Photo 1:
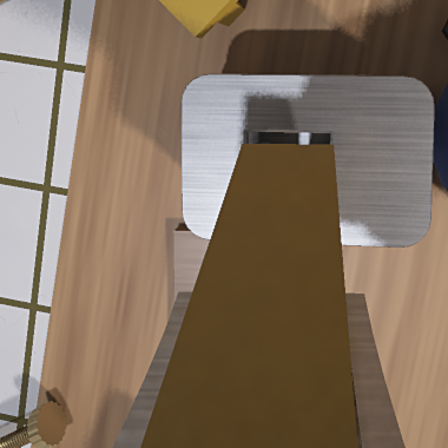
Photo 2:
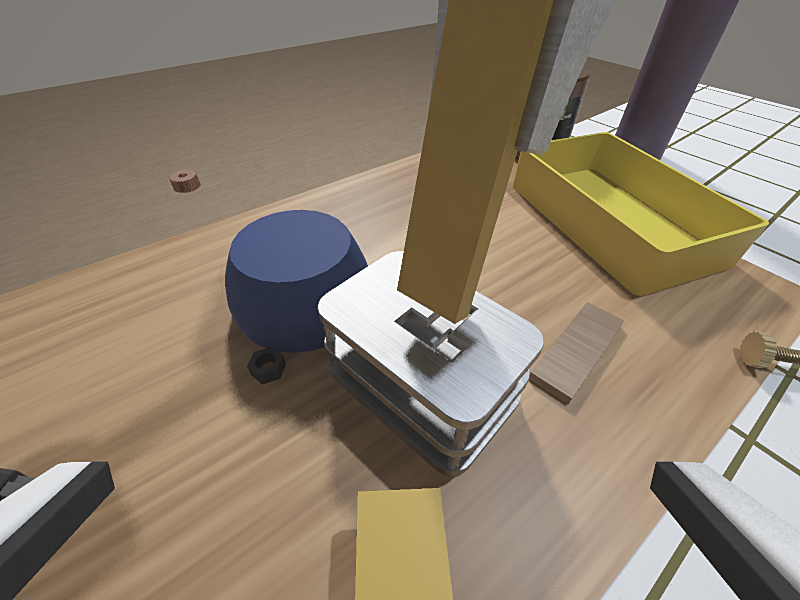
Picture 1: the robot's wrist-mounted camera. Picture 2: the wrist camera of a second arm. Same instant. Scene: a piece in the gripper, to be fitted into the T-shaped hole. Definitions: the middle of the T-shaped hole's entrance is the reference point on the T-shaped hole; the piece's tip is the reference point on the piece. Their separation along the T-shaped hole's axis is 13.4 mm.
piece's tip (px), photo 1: (288, 184)
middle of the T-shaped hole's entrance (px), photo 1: (287, 174)
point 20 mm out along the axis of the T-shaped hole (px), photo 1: (280, 186)
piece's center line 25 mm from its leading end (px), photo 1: (284, 227)
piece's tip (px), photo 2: (445, 295)
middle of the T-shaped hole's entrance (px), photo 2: (445, 320)
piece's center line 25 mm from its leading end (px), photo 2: (460, 240)
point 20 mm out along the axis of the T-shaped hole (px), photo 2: (450, 287)
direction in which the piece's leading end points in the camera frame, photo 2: [-0.16, 0.85, 0.51]
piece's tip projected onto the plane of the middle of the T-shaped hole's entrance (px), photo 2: (442, 317)
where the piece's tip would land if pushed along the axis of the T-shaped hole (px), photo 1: (292, 176)

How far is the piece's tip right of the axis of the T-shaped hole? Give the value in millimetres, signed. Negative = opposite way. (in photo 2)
-1.2

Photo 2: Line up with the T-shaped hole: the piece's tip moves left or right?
right

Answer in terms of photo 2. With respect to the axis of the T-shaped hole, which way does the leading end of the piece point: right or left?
left

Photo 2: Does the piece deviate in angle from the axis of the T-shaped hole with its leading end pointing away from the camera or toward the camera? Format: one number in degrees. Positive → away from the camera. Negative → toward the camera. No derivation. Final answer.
-16

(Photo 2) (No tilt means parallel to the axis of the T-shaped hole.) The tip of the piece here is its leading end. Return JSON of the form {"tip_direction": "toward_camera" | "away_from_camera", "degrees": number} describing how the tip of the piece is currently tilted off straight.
{"tip_direction": "toward_camera", "degrees": 16}

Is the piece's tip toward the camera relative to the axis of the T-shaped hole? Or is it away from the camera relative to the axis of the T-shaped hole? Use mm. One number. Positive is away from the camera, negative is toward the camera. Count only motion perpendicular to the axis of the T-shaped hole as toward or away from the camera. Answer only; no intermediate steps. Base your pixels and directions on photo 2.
1.6

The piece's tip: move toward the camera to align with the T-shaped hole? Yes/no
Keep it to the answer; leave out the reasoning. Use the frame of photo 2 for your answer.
yes

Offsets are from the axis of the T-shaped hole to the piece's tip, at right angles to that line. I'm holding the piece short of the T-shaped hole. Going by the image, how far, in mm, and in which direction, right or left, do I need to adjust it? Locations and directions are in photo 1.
1.9 mm, left

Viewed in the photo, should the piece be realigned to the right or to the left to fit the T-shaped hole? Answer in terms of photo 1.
Left
